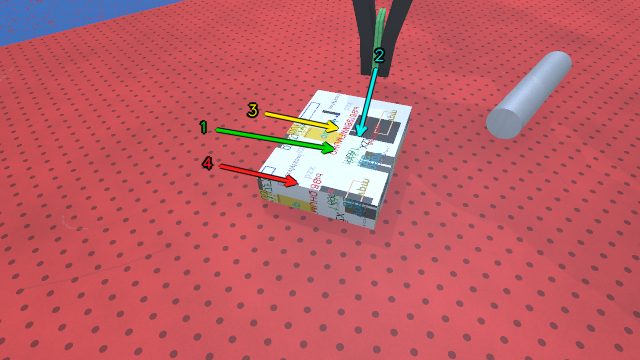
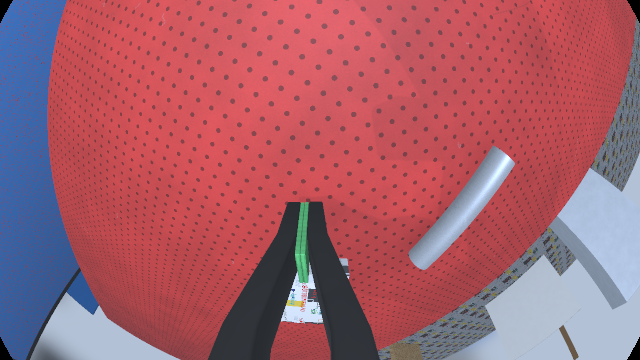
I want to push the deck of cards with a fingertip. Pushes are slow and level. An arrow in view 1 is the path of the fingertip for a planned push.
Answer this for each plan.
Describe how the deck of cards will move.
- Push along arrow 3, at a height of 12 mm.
It slides, and turns clockwise by about 10° (seen from above).
